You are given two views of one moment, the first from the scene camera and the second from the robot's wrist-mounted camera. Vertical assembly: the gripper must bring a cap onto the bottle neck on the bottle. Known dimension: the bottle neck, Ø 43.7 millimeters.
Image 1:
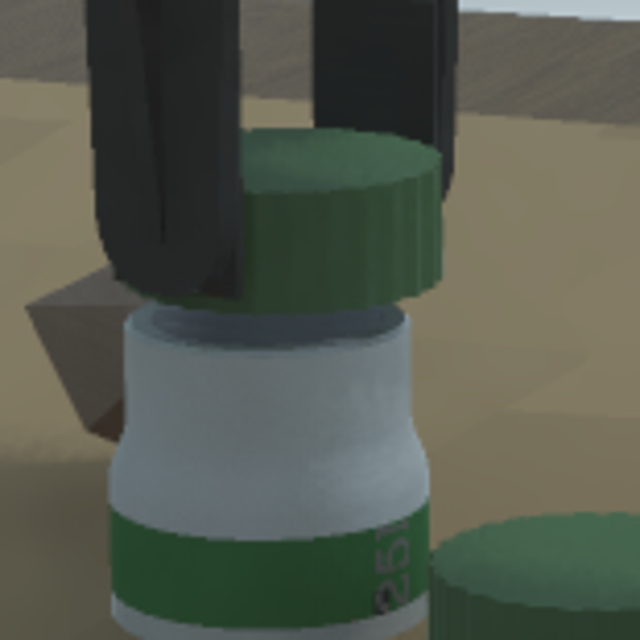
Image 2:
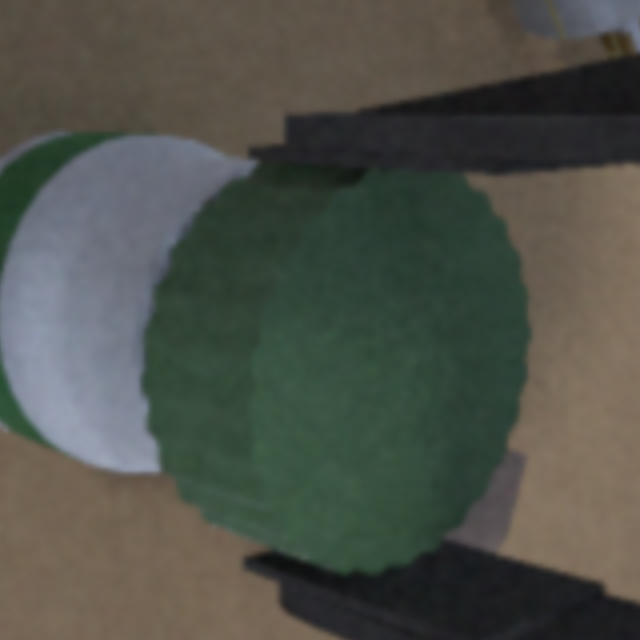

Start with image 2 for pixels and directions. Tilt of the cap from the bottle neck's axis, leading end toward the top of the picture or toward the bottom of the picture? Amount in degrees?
0°

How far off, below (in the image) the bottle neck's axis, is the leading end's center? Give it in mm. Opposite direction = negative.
+1.8

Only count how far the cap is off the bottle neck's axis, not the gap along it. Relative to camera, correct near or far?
Far

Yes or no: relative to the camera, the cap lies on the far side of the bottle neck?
No

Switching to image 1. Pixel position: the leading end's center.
(282, 276)

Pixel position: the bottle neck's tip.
(267, 317)

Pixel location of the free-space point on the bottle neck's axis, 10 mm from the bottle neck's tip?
(266, 253)

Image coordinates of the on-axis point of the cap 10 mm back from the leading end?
(281, 212)

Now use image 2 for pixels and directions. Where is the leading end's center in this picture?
(296, 349)

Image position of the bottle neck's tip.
(273, 329)

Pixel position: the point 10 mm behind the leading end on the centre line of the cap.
(354, 360)

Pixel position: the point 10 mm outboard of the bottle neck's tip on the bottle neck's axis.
(328, 340)

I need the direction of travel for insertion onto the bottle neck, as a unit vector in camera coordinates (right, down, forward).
[-0.63, 0.02, 0.78]

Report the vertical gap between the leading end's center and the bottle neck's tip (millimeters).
6.3

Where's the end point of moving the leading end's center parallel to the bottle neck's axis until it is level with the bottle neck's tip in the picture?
(262, 341)

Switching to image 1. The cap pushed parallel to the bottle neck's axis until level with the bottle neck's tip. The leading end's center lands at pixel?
(282, 317)
